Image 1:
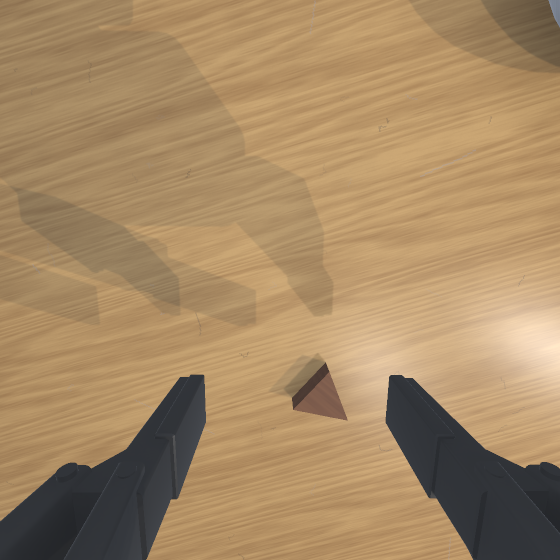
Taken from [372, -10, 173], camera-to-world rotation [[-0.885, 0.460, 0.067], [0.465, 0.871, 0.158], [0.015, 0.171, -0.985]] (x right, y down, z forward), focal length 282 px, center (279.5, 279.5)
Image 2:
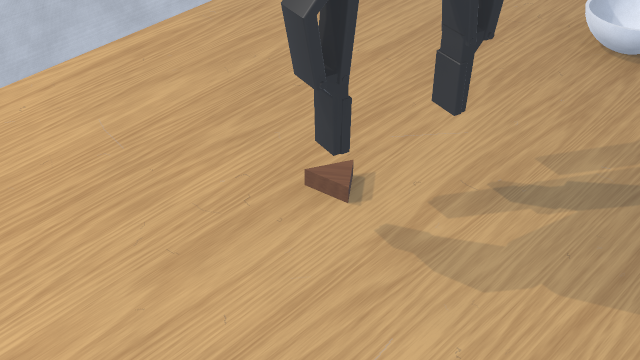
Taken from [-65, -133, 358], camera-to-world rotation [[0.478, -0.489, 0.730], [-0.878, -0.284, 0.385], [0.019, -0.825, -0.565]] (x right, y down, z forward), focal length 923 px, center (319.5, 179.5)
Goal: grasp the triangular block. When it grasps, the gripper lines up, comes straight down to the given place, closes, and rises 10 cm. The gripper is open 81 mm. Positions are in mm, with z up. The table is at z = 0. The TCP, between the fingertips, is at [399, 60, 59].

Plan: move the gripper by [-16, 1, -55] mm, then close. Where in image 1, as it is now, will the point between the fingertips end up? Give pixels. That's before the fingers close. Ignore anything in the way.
[313, 339]

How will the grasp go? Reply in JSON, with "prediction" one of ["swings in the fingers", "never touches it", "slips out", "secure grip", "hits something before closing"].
{"prediction": "never touches it"}

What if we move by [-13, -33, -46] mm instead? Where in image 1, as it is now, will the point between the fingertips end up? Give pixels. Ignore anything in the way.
[285, 298]

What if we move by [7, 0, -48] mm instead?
[281, 357]

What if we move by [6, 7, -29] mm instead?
[289, 383]

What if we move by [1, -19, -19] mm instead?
[274, 347]
